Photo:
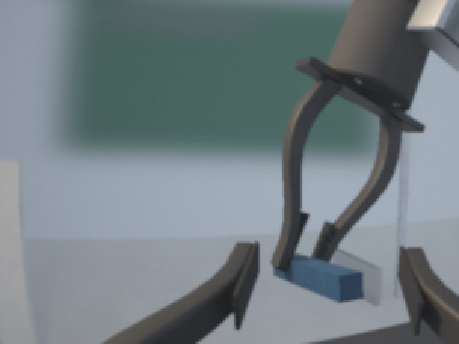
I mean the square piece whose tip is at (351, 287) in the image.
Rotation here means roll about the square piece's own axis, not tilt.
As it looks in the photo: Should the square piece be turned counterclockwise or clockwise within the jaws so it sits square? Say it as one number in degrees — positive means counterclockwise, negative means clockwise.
-22
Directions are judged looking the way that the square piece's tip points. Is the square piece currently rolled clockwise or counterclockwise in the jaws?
clockwise
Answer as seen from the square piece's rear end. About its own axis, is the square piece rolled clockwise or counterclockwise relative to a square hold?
clockwise
